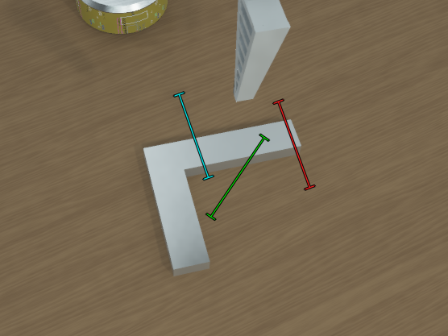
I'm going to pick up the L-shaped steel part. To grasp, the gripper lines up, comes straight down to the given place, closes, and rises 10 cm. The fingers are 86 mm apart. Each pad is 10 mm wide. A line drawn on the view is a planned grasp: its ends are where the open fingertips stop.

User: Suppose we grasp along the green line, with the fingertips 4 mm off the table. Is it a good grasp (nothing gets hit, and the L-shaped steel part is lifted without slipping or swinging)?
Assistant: No.
